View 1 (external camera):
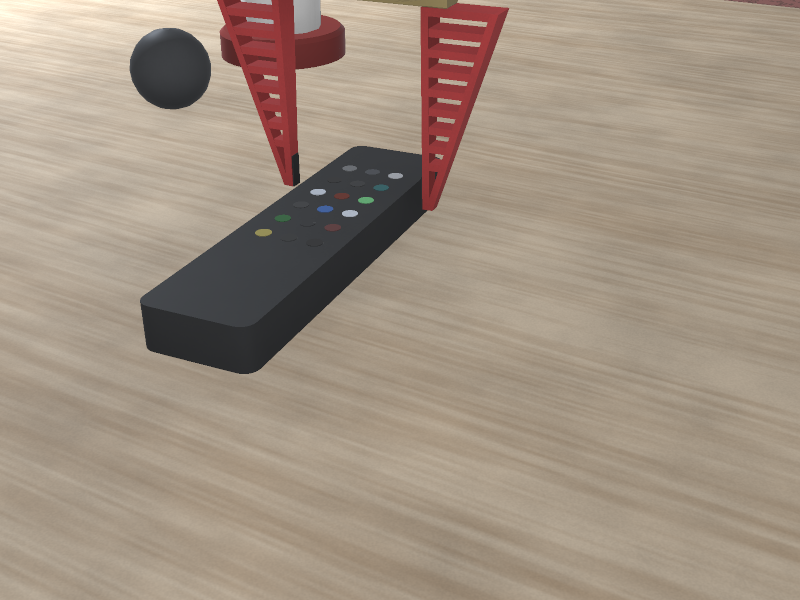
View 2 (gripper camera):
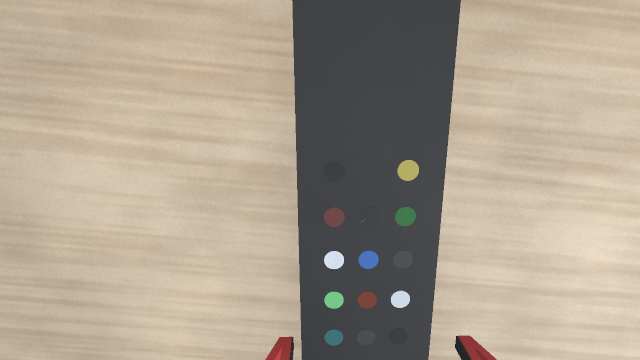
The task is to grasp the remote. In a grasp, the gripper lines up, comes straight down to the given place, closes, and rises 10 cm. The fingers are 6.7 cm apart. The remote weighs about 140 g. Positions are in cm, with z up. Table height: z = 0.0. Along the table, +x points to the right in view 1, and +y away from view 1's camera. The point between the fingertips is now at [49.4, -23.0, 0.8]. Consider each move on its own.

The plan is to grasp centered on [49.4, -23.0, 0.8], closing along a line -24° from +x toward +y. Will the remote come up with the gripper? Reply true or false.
true

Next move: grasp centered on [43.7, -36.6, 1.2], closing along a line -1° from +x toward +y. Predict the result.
It slips out as the fingers close.

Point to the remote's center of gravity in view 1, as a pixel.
[313, 240]

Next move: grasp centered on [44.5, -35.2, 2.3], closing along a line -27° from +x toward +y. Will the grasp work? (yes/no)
no

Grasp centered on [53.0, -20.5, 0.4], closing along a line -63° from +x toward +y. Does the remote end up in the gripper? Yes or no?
No

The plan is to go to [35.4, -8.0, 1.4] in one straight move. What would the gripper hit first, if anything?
The remote
